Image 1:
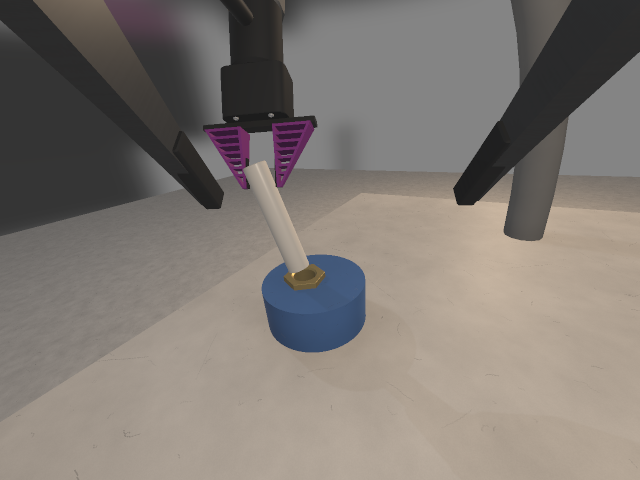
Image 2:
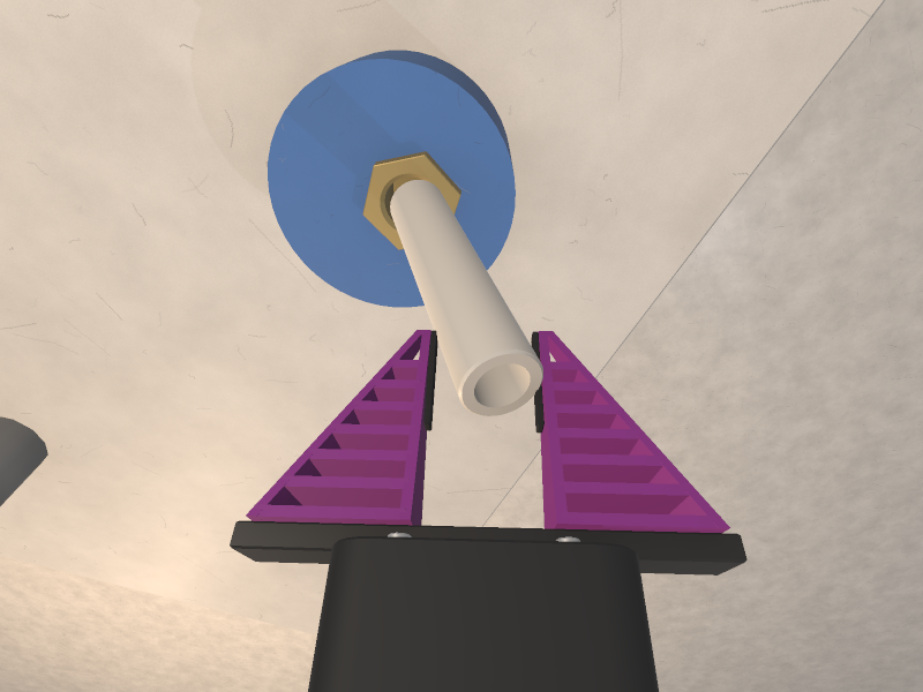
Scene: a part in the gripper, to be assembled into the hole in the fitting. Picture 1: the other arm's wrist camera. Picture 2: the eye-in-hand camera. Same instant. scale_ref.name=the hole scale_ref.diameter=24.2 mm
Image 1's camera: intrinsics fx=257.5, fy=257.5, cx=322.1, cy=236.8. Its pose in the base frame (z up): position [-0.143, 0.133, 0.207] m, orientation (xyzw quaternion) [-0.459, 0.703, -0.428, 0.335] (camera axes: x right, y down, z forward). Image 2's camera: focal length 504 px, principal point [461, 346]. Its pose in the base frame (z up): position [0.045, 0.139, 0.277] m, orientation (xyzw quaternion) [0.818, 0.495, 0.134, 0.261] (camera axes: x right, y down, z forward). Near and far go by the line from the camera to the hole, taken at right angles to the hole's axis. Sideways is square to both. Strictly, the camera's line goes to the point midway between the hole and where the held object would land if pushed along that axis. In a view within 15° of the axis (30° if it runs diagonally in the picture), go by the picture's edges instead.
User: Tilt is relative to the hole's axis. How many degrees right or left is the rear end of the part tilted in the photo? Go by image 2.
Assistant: 18° right.
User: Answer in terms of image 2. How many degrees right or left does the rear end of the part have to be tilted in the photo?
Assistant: 18° left.
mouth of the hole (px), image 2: [410, 205]
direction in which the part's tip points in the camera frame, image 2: [-0.26, -0.62, 0.74]
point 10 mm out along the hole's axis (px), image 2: [408, 212]
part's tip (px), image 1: [299, 267]
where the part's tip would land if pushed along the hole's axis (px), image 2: [419, 199]
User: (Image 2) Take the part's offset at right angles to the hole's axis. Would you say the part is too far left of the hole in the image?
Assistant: No
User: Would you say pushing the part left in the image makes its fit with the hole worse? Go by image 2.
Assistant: No
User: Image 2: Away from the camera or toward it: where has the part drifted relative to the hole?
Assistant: Toward it
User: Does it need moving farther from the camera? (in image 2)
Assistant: Yes.
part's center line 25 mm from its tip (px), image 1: [290, 247]
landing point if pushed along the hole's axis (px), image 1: [300, 275]
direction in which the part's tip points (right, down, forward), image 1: [0.36, 0.90, 0.26]
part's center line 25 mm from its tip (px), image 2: [429, 232]
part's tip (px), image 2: [417, 206]
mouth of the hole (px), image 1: [304, 273]
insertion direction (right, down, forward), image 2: [0.04, -0.56, 0.83]
